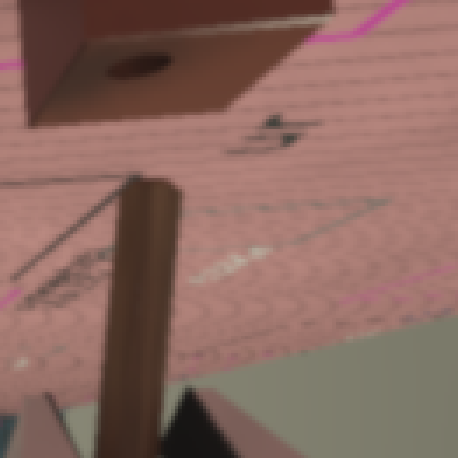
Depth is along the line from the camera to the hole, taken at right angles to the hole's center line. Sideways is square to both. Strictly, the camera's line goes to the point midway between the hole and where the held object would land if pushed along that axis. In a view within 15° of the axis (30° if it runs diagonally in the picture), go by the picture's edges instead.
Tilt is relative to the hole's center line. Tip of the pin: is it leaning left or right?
Right.
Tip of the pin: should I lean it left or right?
Left.
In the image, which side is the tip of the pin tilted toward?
Right
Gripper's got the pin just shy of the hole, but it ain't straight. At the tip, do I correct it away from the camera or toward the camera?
Toward
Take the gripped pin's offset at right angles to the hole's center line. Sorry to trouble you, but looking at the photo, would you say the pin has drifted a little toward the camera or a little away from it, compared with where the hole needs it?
away
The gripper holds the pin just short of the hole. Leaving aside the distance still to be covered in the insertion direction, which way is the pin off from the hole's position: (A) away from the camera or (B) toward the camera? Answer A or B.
A
